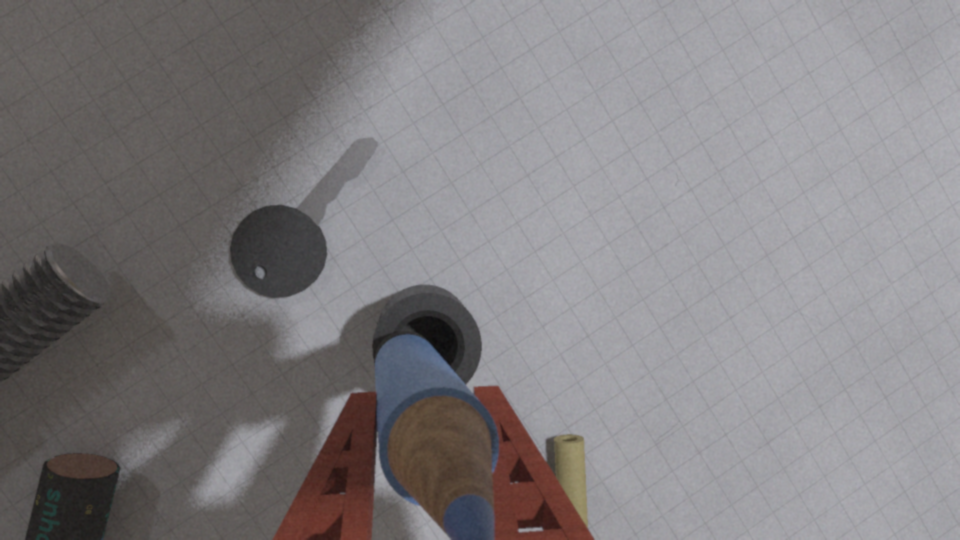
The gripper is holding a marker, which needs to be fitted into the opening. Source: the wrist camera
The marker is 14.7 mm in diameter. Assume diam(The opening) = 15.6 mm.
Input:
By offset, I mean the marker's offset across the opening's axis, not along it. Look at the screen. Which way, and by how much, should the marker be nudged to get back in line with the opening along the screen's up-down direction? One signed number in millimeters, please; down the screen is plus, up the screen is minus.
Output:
-2.7 mm
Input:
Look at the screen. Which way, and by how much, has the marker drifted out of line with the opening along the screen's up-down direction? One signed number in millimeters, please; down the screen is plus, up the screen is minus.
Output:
+2.7 mm
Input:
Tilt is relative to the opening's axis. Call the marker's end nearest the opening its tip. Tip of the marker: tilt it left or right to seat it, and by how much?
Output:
Right by 3°
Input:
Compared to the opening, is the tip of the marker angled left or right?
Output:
Left.
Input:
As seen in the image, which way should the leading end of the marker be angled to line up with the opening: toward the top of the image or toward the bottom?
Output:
top
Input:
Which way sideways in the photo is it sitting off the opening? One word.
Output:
left
